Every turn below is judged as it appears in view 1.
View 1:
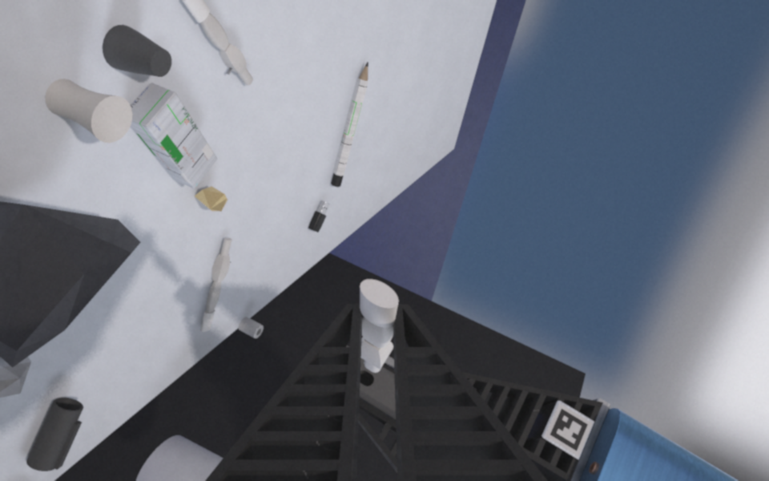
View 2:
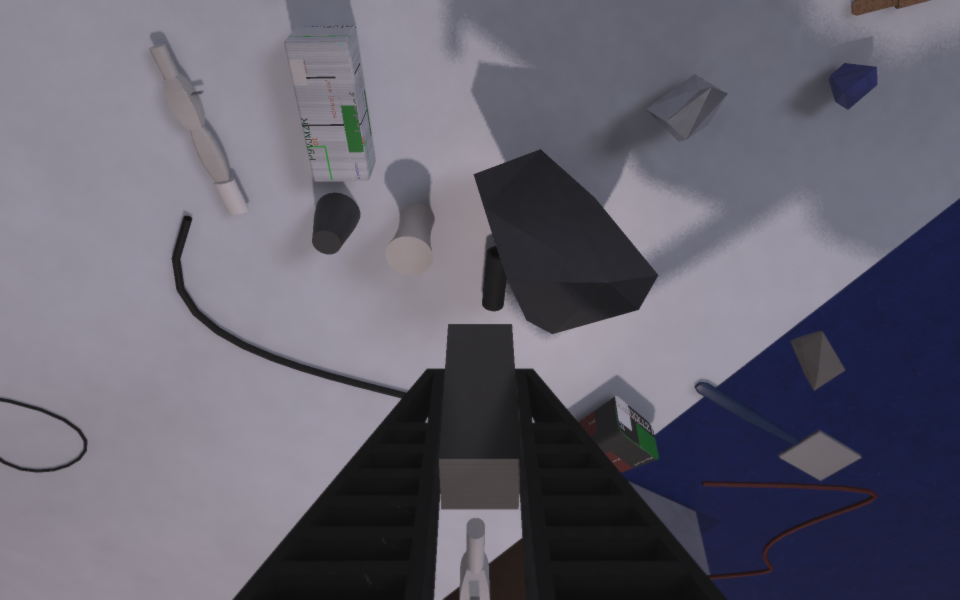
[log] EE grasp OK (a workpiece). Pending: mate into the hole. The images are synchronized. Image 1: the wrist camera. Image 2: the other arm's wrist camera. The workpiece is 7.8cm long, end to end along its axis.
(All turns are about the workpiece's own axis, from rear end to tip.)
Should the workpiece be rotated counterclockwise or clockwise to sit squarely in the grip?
counterclockwise
